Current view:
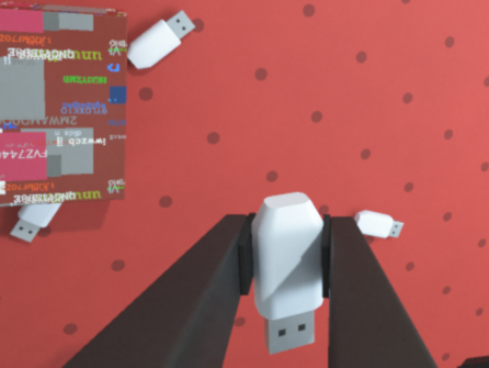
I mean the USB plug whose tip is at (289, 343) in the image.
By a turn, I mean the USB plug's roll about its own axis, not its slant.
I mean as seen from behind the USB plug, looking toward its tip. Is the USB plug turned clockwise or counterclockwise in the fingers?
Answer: counterclockwise
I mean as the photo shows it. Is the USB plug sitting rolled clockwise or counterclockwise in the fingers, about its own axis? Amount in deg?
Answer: 25° counterclockwise
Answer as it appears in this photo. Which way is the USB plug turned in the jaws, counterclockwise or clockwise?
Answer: counterclockwise
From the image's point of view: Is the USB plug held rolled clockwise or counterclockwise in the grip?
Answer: counterclockwise
